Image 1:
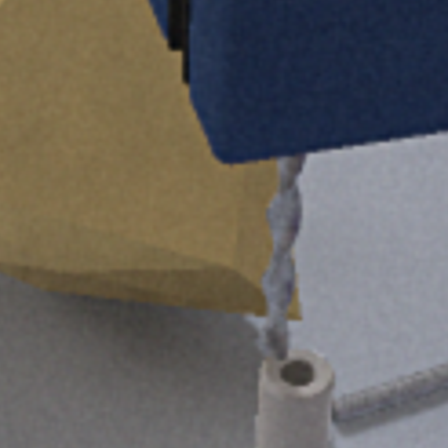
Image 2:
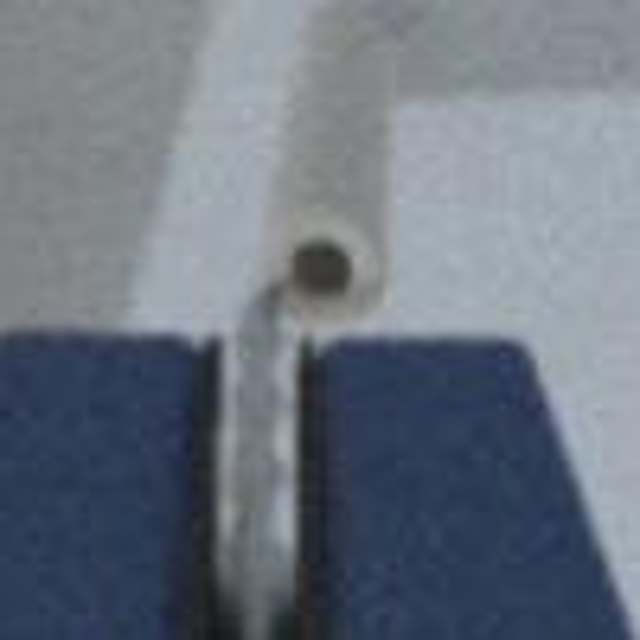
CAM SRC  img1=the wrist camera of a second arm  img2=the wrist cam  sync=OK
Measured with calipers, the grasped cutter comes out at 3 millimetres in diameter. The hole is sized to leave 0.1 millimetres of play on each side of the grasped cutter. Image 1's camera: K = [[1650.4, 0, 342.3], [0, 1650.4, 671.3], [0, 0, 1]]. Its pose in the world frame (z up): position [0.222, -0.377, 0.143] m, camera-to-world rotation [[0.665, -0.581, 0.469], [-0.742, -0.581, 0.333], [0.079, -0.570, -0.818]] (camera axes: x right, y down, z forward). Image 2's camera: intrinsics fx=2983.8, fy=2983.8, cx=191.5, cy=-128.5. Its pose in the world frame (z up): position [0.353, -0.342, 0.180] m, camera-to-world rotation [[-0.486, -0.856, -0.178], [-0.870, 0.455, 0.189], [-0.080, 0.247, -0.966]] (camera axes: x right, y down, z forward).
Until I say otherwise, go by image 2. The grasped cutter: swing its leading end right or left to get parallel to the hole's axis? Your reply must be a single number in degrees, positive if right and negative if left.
3

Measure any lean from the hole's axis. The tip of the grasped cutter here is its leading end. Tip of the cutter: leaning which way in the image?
Left
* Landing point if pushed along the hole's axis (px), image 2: (265, 297)
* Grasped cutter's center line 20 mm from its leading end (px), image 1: (286, 178)
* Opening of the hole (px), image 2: (321, 270)
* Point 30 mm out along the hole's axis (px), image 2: (293, 541)
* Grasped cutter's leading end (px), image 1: (271, 351)
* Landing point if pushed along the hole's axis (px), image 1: (271, 353)
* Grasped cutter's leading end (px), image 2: (265, 298)

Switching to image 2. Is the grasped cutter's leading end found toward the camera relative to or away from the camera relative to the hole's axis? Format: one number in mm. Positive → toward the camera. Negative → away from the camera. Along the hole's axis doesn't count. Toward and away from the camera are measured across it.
-2
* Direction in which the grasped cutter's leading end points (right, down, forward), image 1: [-0.10, 0.53, 0.84]
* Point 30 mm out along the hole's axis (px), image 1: (320, 85)

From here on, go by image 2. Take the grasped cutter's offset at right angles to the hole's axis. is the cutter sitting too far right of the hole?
no

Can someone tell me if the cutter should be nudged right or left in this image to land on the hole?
It should be nudged right.
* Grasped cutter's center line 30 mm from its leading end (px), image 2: (258, 574)

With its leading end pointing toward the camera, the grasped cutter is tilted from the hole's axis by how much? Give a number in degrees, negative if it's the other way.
0
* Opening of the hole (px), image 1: (297, 372)
